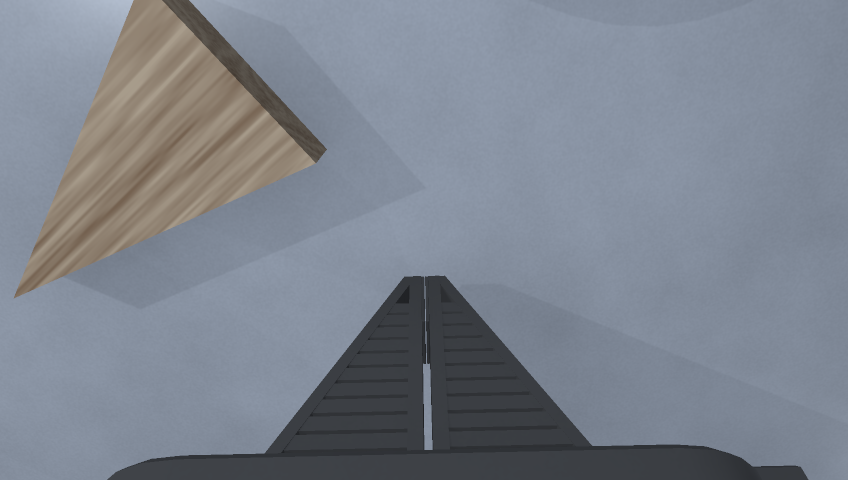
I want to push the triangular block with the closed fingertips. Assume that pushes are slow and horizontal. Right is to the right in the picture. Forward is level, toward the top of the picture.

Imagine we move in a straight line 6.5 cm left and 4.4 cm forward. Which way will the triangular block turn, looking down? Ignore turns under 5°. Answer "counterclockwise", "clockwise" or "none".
counterclockwise

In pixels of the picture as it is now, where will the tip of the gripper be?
[129, 122]

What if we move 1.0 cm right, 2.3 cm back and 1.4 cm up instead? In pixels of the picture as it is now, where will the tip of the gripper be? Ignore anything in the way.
[465, 409]
